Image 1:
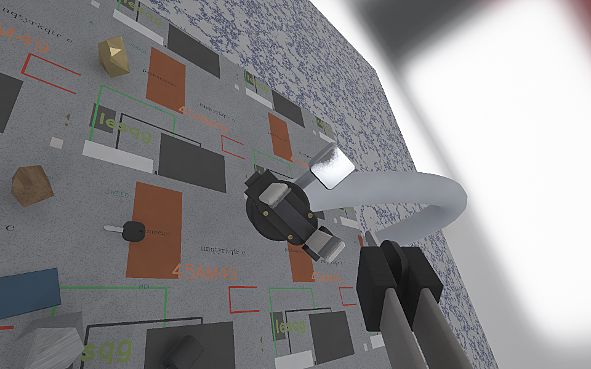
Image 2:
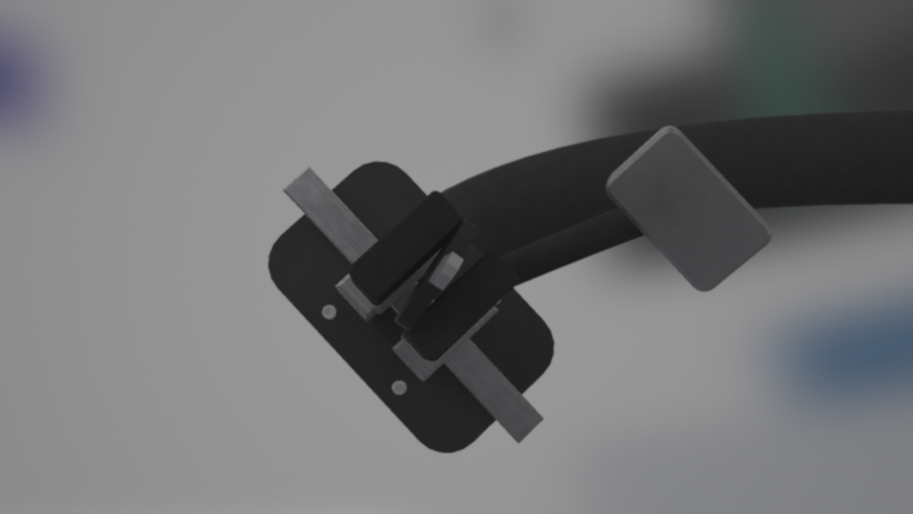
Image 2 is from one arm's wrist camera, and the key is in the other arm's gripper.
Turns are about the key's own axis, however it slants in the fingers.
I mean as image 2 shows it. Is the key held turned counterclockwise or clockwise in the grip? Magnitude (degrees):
13° counterclockwise

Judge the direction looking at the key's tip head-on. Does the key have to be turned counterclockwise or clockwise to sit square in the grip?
Clockwise
